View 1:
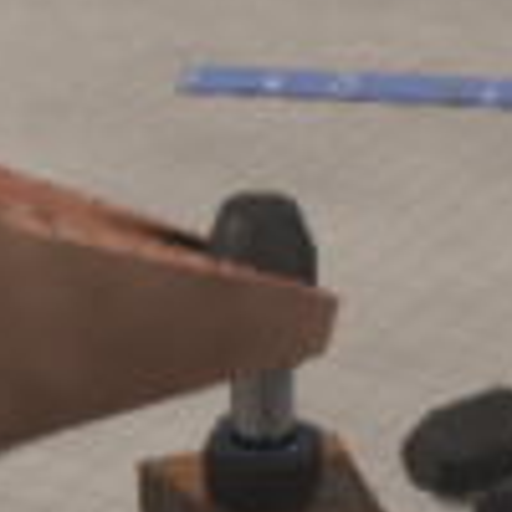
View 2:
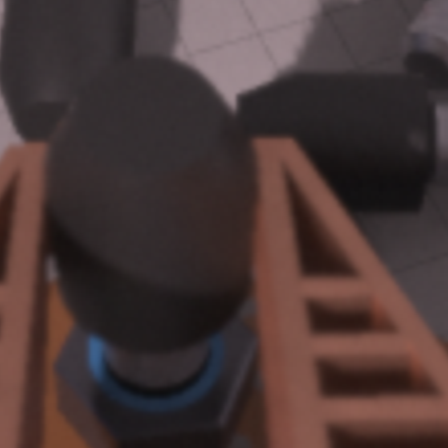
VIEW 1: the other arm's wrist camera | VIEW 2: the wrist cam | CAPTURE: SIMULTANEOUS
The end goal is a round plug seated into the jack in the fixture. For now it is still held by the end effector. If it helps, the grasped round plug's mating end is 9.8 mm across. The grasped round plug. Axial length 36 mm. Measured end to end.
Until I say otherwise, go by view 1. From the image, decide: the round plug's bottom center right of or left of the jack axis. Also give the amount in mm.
0.0 mm
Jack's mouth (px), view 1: (262, 435)
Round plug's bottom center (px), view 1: (262, 429)
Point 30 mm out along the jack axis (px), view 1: (261, 251)
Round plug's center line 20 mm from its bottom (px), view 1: (260, 309)
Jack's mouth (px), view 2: (156, 350)
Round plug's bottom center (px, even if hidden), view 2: (156, 345)
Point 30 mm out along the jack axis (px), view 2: (153, 165)
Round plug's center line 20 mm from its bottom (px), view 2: (152, 228)
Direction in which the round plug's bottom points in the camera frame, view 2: [0.01, 0.54, 0.84]
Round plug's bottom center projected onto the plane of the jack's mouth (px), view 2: (156, 350)
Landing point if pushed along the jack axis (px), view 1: (262, 435)
